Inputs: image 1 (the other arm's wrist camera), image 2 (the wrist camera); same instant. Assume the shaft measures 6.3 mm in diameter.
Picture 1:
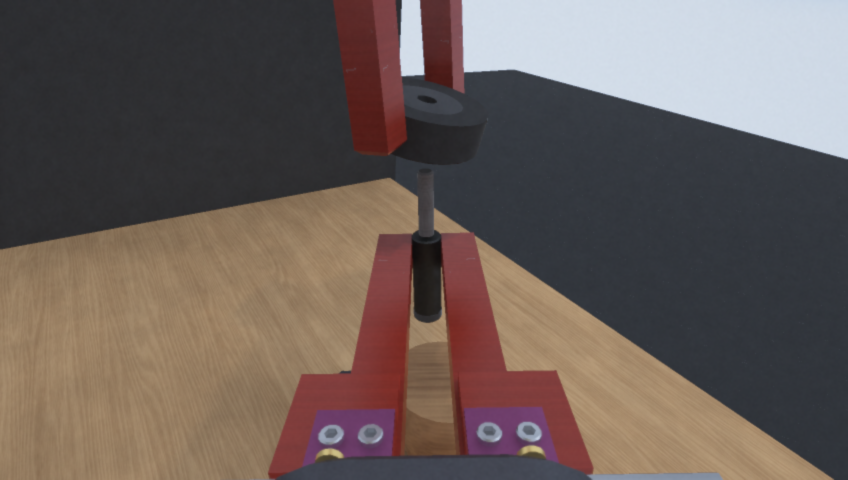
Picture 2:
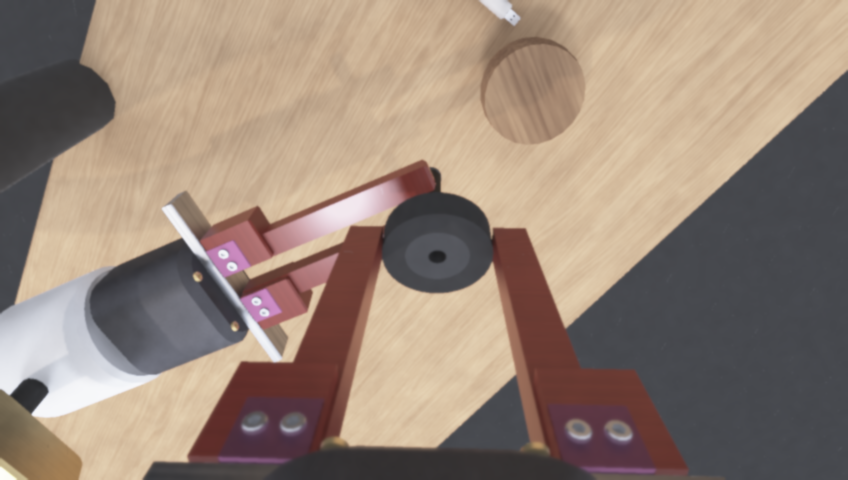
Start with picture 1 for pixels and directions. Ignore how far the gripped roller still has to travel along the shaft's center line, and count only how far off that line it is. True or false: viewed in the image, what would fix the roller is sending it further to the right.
True

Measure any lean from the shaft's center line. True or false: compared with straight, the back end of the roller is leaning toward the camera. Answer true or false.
true

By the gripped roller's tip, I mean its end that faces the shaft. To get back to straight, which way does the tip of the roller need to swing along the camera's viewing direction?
Toward the camera

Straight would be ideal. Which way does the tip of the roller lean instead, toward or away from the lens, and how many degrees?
Away from the lens, 4.4°

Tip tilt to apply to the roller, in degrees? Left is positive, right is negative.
-13.7°

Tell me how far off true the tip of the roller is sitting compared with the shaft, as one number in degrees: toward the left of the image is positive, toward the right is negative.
13.7°

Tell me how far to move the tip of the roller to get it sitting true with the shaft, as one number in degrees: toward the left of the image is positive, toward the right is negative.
-13.7°

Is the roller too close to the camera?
No.

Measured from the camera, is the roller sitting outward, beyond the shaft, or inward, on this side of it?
Outward
